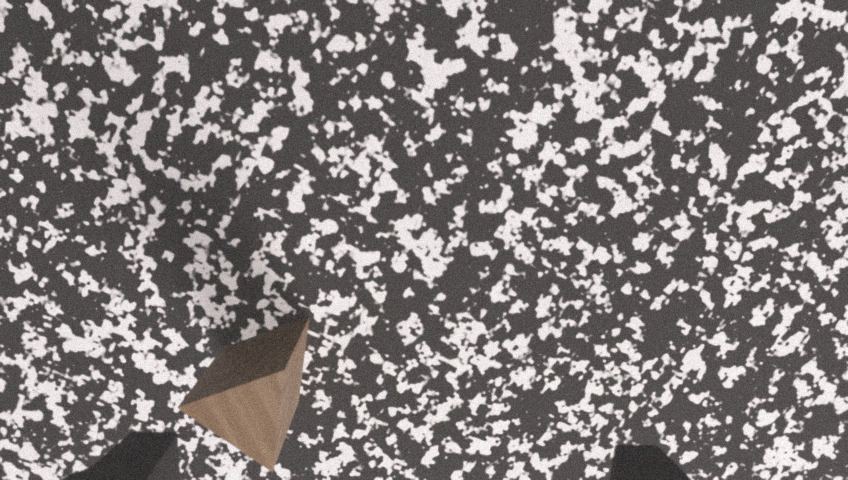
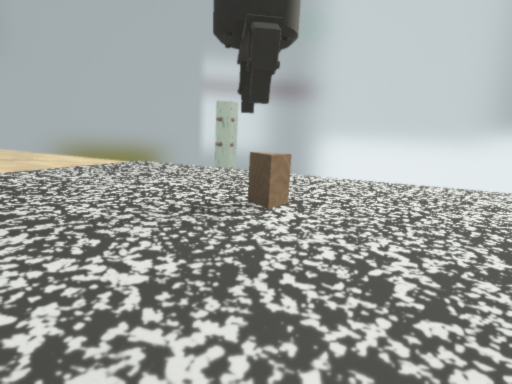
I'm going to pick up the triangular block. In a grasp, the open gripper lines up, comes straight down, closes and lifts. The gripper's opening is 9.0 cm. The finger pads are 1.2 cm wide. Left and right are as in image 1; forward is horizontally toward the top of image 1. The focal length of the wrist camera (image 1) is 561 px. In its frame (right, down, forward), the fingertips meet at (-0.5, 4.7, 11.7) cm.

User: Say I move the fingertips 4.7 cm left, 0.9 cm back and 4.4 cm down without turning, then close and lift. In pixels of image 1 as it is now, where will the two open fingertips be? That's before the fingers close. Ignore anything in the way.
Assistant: (77, 391) and (394, 400)

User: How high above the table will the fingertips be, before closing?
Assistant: 2.8 cm

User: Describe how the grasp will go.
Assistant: It's held firmly, and lifts cleanly.

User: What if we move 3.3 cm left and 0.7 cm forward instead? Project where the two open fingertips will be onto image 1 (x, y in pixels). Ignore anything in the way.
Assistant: (9, 429) and (454, 441)

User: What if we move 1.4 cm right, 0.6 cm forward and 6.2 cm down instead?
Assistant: (301, 317) and (588, 326)

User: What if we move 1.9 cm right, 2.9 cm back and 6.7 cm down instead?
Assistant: (326, 408) and (592, 415)

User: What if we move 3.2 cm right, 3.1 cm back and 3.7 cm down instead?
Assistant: (354, 471) and (666, 479)

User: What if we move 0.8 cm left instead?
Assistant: (139, 459) and (572, 470)

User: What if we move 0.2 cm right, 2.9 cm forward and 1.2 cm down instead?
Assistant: (197, 305) and (612, 319)
